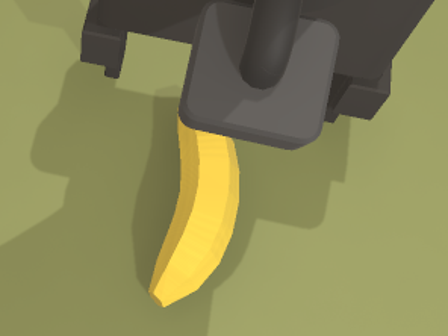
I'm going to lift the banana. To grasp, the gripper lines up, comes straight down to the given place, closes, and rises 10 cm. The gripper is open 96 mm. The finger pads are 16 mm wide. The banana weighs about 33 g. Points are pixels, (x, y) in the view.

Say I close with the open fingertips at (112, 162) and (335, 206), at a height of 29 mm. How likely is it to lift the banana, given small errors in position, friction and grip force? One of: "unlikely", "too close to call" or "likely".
unlikely
